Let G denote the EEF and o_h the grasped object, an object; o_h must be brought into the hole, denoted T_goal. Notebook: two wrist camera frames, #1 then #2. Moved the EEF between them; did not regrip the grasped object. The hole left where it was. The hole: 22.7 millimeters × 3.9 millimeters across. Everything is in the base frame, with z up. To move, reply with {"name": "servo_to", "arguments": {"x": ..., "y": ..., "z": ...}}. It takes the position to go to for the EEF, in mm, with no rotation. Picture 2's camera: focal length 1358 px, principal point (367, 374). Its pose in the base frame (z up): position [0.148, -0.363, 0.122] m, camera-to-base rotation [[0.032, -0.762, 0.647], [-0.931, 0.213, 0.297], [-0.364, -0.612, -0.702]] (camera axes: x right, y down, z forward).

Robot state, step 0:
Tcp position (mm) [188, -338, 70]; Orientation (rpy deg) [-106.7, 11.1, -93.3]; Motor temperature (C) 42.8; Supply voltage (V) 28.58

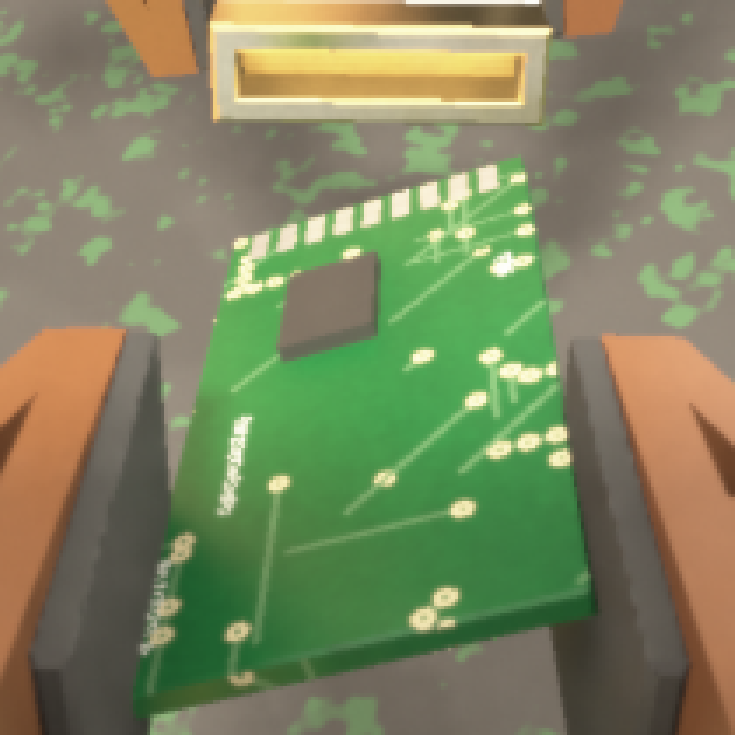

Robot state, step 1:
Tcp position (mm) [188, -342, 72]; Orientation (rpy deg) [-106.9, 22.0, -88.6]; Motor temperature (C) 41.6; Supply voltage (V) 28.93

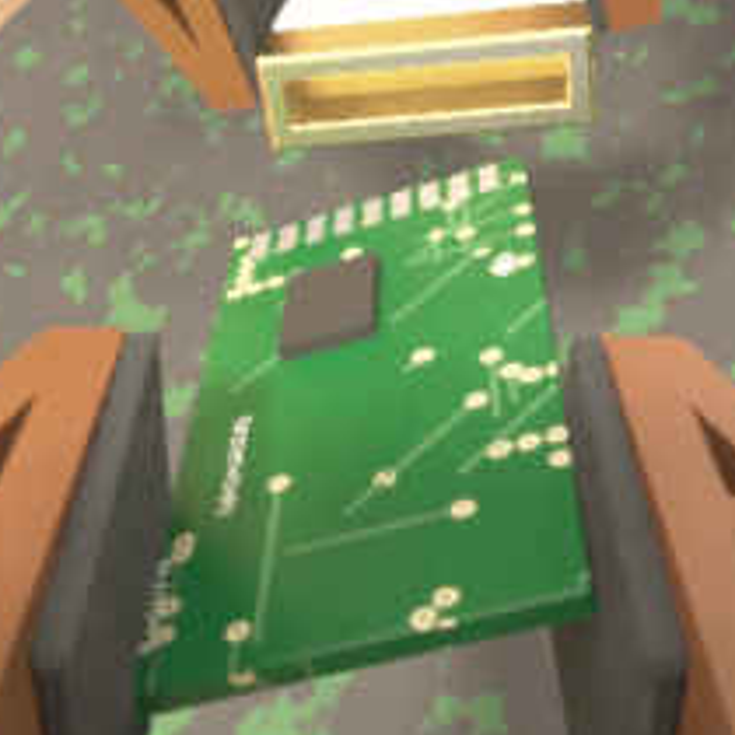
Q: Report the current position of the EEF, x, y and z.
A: [188, -342, 72]
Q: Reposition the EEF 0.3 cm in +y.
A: {"name": "servo_to", "arguments": {"x": 188, "y": -339, "z": 72}}
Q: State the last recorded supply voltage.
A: 28.93 V
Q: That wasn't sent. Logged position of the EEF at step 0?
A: [188, -338, 70]
